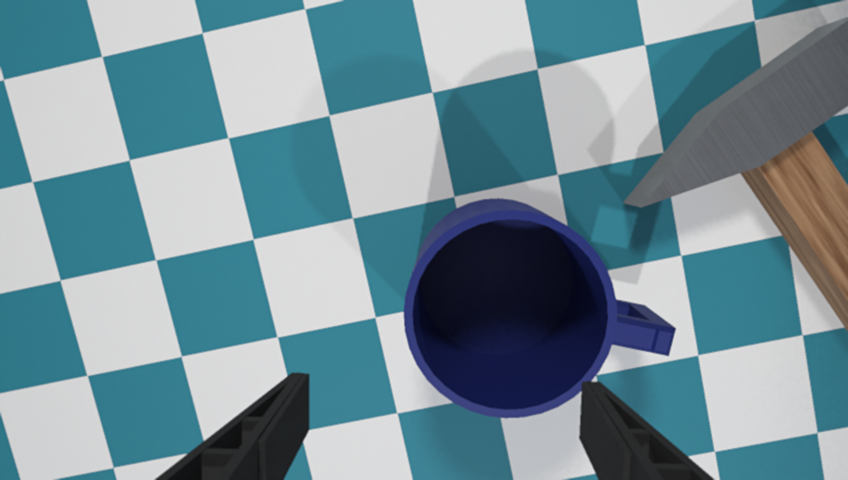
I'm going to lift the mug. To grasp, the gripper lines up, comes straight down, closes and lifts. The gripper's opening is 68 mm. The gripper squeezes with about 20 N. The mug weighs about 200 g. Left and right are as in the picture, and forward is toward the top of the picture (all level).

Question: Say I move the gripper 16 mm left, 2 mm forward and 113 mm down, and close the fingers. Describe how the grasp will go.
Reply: It's held firmly, and lifts cleanly.

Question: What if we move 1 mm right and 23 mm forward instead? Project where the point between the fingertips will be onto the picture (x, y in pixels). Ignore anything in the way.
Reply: [447, 316]

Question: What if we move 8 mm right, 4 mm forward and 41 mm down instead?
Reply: [471, 345]
